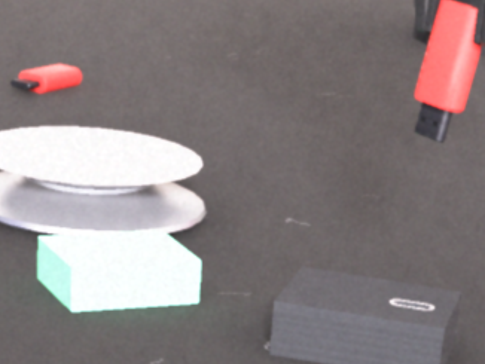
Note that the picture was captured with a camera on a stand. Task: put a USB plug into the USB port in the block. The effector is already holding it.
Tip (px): [428, 137]
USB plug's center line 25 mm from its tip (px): [461, 20]
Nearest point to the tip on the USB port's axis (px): [432, 138]
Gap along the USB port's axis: 37.7 mm
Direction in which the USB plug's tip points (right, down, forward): [-0.26, 0.90, 0.35]

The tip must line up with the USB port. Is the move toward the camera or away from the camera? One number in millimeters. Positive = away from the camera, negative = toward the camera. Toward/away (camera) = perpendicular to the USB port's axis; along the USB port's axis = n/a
-0.5
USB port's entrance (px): [412, 304]

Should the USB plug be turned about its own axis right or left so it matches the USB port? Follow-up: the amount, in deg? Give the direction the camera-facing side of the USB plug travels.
Right, 35°

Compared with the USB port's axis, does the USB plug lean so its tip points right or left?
Left

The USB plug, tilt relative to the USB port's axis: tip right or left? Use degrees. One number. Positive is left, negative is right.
9
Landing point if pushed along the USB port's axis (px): [408, 303]

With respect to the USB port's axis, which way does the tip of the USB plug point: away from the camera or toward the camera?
Toward

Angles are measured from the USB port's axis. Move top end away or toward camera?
toward
